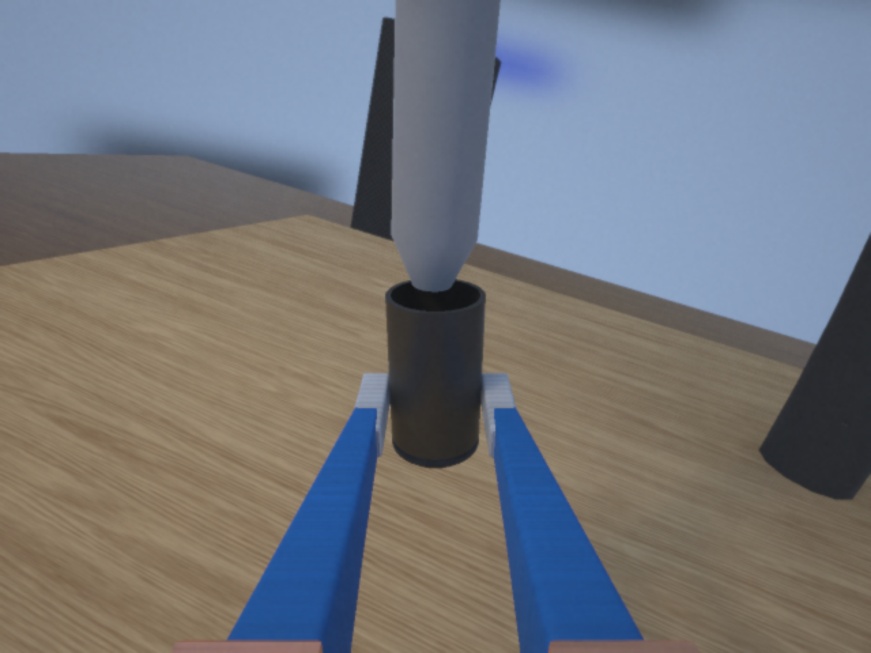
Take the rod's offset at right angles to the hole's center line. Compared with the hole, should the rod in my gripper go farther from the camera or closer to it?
It should go closer to the camera.
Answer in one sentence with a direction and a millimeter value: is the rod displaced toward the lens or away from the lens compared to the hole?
It is displaced 6.0 mm away from the lens.
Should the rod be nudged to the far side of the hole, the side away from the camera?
No
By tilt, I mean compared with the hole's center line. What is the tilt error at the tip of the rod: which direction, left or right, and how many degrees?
Left, 3°
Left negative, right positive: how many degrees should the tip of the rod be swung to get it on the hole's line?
3°
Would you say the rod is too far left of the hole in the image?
Yes
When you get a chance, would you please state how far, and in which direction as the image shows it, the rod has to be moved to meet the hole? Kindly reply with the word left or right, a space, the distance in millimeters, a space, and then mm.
right 0.9 mm
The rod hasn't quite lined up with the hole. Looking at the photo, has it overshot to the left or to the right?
It has overshot to the left.
